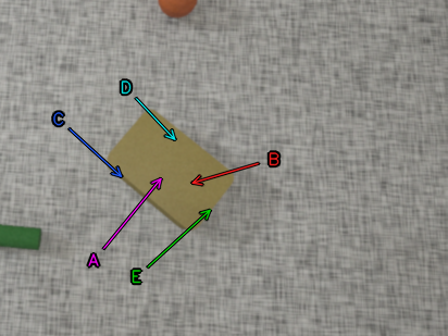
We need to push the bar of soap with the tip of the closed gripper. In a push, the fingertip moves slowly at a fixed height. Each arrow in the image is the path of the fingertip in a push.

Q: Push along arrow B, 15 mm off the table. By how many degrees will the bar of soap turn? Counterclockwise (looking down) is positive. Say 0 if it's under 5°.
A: -18
